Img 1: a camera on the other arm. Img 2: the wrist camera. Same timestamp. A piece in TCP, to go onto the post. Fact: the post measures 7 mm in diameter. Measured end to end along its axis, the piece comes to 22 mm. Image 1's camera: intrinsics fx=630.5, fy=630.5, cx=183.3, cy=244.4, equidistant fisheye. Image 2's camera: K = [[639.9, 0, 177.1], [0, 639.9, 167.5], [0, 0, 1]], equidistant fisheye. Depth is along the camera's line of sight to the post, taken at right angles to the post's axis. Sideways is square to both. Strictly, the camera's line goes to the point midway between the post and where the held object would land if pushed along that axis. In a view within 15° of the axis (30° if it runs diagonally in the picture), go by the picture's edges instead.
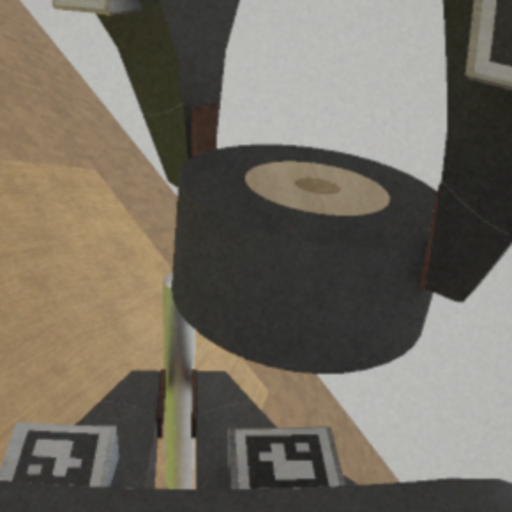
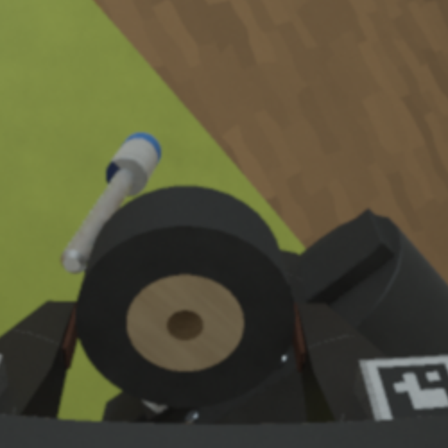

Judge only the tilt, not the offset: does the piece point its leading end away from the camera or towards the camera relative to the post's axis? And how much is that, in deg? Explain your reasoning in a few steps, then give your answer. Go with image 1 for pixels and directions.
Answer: If it were straight, the piece would be seen about 65° from end-on
It's seen about 60° from end-on
Its rear end leans 65 - 60 = 5° towards the camera, so its leading end points away from the camera
So: 5° away

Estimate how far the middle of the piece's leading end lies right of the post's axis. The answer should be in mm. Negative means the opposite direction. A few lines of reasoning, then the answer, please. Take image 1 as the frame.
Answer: Leading end at (298, 299), post at (178, 275)
Gap along the axis ≈ 3.7 mm
Pushed straight on, it lands at (297, 317)
Its miss has a component of 120.1 px right
Scale that way ≈ 5.1 px/mm
Offset = 120.1 / 5.1 = 23.5 mm
So: 23.5

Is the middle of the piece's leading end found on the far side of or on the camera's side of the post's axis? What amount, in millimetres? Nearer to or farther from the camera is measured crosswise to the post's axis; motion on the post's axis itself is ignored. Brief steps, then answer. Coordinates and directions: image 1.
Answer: Image 1: leading end at (298, 299), post at (178, 275)
Image 2: leading end at (185, 273), post at (71, 264)
Let g be the gap along the axis, d the offset away from image 1's camera, and s the offset to the right in image 1
s ≈ 23.5 mm
In image 1 it looks -4.5 mm out along the axis: 0.92 g + 0.39 d - 0.04 s = -4.5
In image 2 it looks 24.2 mm across the axis (right is positive): -0.95 d + 0.31 s = 24.2
Solving: g = 3.7 mm, d = -17.8 mm
So: 17.8 mm to the camera's side

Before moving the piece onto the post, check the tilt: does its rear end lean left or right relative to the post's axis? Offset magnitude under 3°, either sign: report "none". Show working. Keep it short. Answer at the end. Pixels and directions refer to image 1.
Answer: Leading end at (298, 299)
20 mm back along its center line: (316, 196)
If it were straight, that would be at (306, 191)
The difference has a component of 9.1 px right
At about 5.86 px/mm, that's 9.1 / 5.86 = 1.6 mm
Its rear end leans asin(1.6 / 20) = 5° that way, so its leading end points left
So: Right
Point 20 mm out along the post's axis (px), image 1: (178, 182)
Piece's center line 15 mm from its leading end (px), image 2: (185, 308)
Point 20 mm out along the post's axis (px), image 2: (46, 304)
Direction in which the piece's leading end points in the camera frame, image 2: [0.02, -0.35, 0.94]
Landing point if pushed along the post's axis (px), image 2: (187, 266)
